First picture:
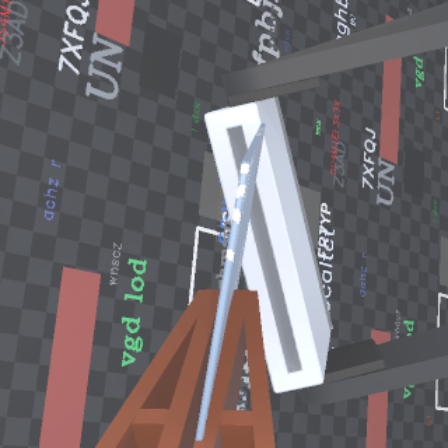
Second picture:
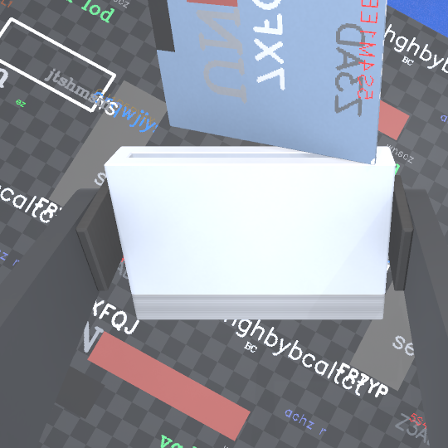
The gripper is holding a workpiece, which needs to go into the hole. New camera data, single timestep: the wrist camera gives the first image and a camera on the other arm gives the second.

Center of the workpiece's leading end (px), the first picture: [242, 245]

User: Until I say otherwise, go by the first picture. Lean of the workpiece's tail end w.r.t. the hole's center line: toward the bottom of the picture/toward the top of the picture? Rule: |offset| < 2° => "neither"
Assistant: neither
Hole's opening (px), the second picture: [252, 154]

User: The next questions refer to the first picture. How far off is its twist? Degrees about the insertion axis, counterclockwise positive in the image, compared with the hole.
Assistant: -23

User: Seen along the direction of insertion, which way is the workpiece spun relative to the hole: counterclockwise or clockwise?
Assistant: It's spun clockwise.

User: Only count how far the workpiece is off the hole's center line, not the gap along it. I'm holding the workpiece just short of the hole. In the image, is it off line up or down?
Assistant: up

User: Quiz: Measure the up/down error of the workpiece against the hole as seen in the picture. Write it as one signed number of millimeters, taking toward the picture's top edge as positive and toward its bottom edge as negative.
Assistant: +1.8 mm
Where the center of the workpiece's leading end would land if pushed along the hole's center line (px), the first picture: [243, 244]
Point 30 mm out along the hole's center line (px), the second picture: [243, 15]

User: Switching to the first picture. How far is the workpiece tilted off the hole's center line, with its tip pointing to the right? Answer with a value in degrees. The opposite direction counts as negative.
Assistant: -6

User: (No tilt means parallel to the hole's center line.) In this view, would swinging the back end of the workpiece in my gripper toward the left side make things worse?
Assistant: No

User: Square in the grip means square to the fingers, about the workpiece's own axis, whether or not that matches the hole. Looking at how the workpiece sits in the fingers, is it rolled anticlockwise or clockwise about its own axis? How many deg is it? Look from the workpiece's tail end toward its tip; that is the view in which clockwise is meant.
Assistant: 10° clockwise
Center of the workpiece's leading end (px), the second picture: [265, 143]
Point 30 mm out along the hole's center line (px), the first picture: [245, 287]
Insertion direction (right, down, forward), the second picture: [0.00, 0.87, 0.49]

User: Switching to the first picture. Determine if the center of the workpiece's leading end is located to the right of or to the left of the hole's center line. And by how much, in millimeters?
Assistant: 4.7 mm left

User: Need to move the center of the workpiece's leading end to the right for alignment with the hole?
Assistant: Yes
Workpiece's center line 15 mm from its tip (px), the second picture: [261, 81]
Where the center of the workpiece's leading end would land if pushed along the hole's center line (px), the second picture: [265, 148]
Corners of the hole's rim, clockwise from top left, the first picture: [226, 128], [241, 125], [301, 370], [287, 373]
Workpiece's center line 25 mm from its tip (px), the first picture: [236, 270]
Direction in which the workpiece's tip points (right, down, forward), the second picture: [0.00, 0.82, 0.57]
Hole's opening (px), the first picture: [265, 252]
